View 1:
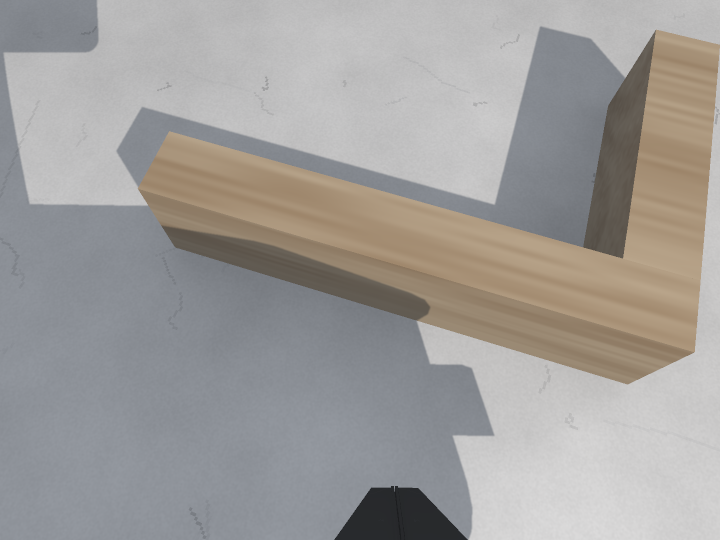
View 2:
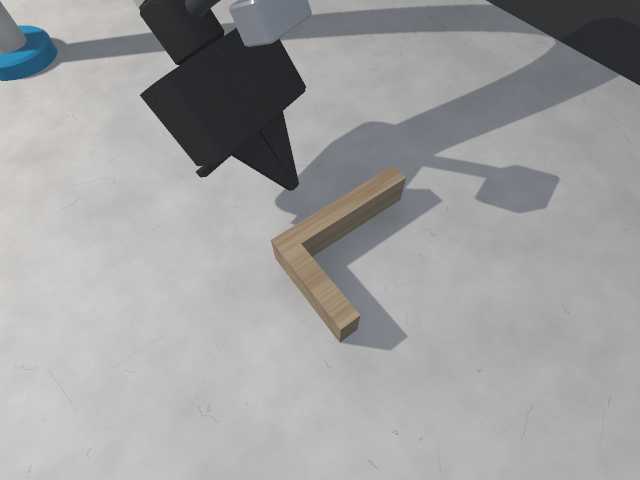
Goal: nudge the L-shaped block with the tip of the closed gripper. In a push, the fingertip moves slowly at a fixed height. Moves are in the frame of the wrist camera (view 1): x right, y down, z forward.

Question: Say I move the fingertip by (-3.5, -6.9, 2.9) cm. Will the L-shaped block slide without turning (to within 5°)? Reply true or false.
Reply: false

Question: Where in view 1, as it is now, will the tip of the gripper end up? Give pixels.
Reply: (256, 196)

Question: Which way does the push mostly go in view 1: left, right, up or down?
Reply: up

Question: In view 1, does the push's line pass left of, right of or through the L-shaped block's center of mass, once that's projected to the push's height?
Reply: Left of it
